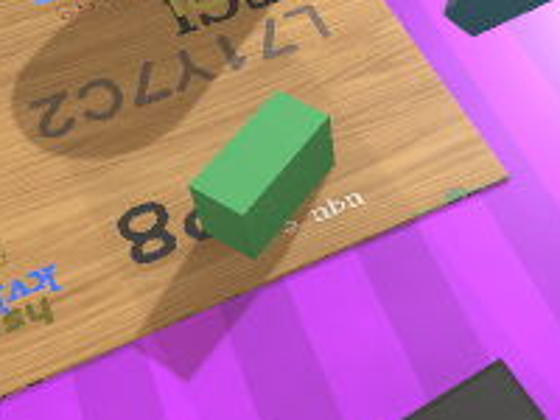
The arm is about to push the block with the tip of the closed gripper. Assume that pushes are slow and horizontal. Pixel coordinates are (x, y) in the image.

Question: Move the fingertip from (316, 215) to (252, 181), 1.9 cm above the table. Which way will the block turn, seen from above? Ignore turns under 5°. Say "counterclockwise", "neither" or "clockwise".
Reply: clockwise
